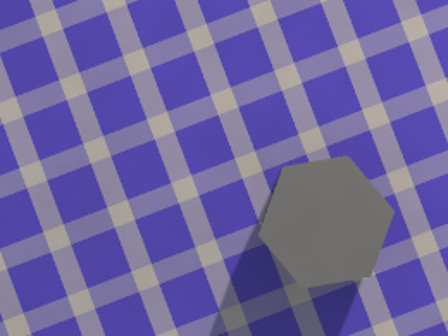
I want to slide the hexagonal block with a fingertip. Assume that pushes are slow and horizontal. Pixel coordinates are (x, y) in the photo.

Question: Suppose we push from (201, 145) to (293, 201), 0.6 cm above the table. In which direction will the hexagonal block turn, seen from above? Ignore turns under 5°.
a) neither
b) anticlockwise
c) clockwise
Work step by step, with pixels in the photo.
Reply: In the photo, it goes mostly right.
The center of mass is at (325, 220).
The push's line passes through the center of mass.
Pushing right, through the center of mass, slides it with almost no turn.
Answer: a
